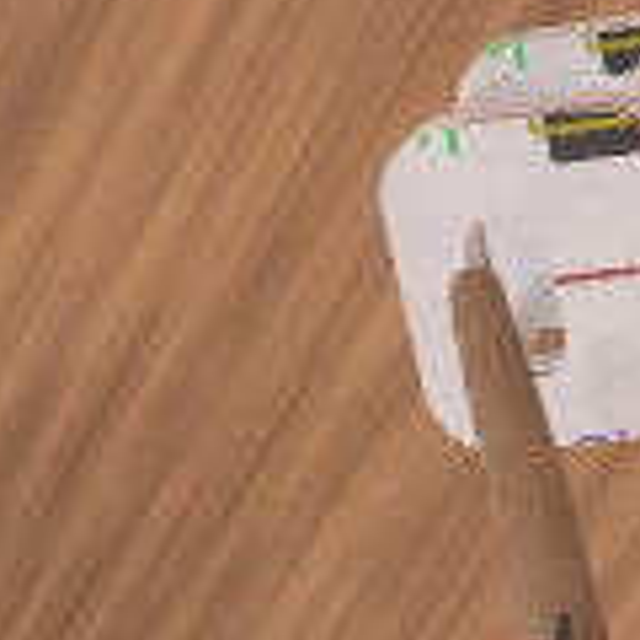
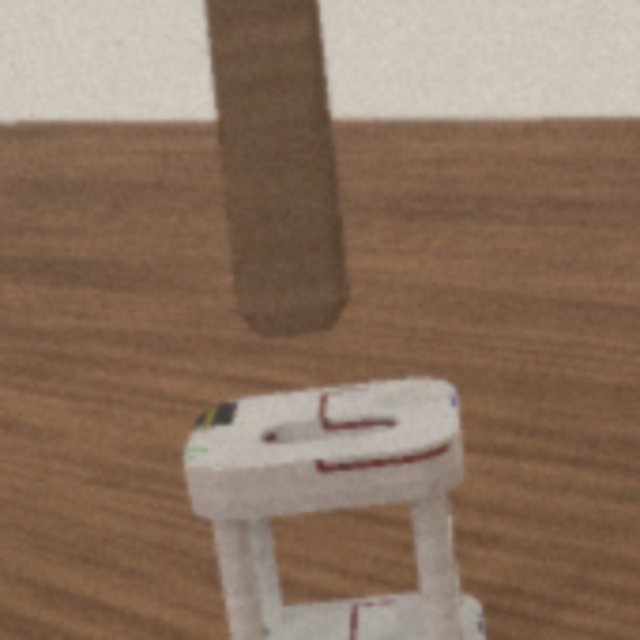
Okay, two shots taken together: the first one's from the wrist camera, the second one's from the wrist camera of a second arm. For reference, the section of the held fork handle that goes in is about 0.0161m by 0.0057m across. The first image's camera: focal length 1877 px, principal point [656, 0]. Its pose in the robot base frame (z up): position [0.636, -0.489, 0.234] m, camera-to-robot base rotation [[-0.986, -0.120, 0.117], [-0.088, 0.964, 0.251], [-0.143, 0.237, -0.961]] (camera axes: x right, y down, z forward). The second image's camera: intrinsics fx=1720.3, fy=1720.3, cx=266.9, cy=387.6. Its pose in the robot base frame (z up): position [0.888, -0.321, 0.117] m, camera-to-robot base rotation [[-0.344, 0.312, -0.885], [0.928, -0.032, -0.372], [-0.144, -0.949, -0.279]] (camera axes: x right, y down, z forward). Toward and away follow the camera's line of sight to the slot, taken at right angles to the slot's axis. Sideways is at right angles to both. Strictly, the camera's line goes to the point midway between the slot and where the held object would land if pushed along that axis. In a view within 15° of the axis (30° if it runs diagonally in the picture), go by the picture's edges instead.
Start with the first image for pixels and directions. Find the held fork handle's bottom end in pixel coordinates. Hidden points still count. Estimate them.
[481, 327]
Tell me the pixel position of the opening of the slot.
[515, 298]
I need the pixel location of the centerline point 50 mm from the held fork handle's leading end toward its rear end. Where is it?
[544, 550]
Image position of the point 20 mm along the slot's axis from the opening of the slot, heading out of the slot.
[472, 375]
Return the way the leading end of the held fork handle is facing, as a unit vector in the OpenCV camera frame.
[-0.19, -0.18, 0.97]
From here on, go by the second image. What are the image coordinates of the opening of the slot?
[329, 428]
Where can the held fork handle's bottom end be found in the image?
[296, 334]
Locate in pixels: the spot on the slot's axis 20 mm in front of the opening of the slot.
[309, 291]
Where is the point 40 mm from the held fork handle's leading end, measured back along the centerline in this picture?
[266, 51]
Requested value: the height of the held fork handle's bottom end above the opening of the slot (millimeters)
14.2 mm
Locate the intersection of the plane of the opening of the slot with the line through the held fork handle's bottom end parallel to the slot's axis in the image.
[310, 430]
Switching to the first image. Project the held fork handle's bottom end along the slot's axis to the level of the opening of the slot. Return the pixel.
[510, 275]
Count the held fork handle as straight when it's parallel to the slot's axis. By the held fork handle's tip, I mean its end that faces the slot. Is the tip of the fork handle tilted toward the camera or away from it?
away
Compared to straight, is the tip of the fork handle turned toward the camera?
No
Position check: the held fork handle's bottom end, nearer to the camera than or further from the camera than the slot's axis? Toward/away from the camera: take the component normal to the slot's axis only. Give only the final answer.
Nearer
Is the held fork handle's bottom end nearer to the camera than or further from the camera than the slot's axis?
Nearer
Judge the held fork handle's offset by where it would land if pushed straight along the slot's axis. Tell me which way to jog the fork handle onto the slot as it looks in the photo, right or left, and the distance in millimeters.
Right, 1.7 millimeters
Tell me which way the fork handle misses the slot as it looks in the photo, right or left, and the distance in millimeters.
Left, 1.7 millimeters
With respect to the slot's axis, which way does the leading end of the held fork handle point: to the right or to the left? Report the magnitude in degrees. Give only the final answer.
Left, 15 degrees
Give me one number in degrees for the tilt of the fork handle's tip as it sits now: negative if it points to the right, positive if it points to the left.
+15°
